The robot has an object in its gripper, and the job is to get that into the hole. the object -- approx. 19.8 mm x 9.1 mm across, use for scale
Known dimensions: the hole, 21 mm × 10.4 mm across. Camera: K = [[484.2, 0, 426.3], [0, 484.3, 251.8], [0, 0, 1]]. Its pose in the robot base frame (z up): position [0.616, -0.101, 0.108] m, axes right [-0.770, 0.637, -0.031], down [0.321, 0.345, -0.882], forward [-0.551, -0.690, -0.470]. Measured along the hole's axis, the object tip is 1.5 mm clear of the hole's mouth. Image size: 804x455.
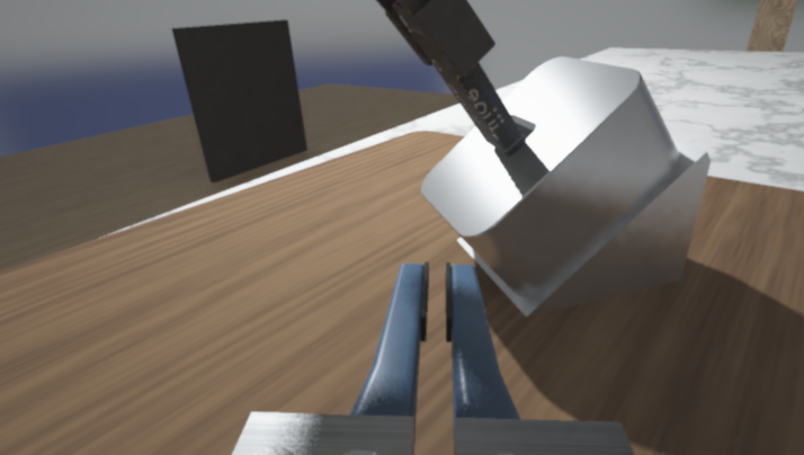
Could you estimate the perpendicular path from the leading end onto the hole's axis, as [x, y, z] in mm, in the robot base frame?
[-5.5, -3.5, 3.1]
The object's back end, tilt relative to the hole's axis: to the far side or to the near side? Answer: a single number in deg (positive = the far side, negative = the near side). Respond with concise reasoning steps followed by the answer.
If it were straight, the object would be seen about 61° from end-on
It's seen about 56° from end-on
Its back end leans 61 - 56 = 5° to the near side, so its leading end points to the far side
Final answer: -5
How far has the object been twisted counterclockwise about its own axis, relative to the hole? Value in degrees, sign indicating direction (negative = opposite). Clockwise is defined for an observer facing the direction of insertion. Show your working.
Across its leading end, its midline runs from (496, 149) to (514, 132)
Matched to the hole, that would run from (496, 149) to (514, 132)
So it's rolled about 0°
Final answer: 0
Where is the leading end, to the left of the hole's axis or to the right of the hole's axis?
Left
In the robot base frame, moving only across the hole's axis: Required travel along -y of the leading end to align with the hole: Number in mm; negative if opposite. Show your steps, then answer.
Move right ≈ 3.7 mm, along [-0.63, 0.48, 0.61]
Move to the far side ≈ 6.2 mm, along [-0.51, -0.85, 0.14]
y: 3.7 × 0.48 + 6.2 × -0.85 = -3.5 mm
Final answer: 3.5
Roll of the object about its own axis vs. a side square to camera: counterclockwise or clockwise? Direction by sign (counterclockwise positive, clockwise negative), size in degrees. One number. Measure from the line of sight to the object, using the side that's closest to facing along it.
14
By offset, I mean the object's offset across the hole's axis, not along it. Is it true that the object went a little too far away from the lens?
No
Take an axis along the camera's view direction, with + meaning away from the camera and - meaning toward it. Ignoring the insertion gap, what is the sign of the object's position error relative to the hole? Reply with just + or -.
-
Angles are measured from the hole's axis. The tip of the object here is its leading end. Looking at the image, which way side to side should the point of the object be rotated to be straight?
Right
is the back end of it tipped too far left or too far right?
right
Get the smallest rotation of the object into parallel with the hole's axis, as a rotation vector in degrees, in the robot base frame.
[5, 0, -4]
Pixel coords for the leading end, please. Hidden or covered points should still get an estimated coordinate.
(505, 140)
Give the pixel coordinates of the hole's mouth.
(510, 131)
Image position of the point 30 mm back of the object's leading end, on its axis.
(466, 80)
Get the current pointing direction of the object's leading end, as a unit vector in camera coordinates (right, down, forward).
[0.55, 0.55, 0.62]
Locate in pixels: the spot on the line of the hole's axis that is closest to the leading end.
(508, 128)
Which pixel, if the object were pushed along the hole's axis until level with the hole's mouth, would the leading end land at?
(507, 143)
